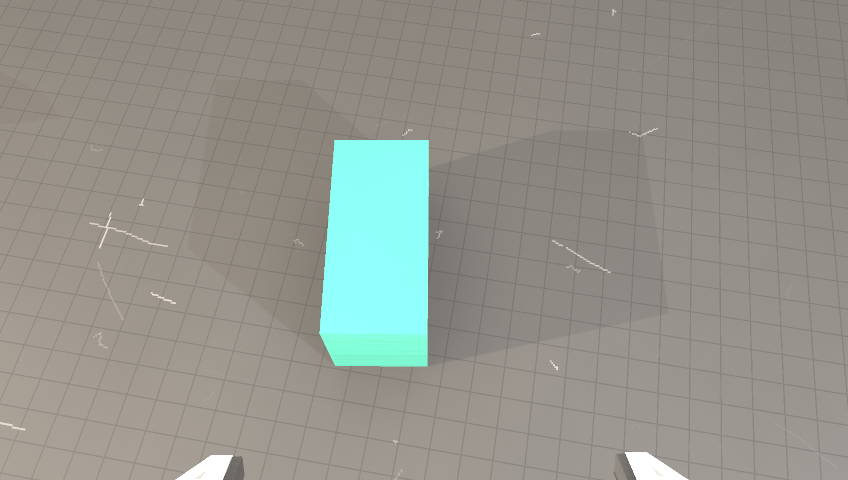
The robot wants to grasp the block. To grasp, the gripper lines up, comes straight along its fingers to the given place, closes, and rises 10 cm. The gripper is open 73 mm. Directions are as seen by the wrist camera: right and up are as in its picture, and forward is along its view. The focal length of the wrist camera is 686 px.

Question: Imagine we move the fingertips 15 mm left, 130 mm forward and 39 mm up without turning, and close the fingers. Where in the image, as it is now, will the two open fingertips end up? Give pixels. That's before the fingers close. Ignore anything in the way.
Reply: [292, 254] and [481, 253]

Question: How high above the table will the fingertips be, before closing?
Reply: 21 mm

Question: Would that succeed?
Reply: Yes

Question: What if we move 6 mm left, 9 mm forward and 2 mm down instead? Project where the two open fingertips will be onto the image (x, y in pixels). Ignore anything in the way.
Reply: [226, 461] and [571, 459]

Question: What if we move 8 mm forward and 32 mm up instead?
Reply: [253, 301] and [603, 299]
